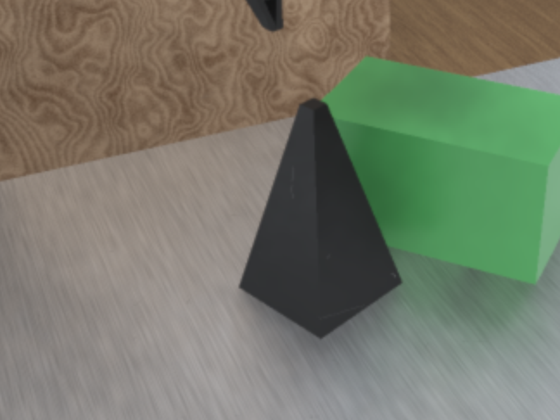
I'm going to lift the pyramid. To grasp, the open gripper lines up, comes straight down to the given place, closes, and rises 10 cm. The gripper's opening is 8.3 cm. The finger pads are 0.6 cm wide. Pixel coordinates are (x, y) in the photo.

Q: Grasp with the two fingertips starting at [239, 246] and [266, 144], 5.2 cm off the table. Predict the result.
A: The fingers miss it, and close on air.
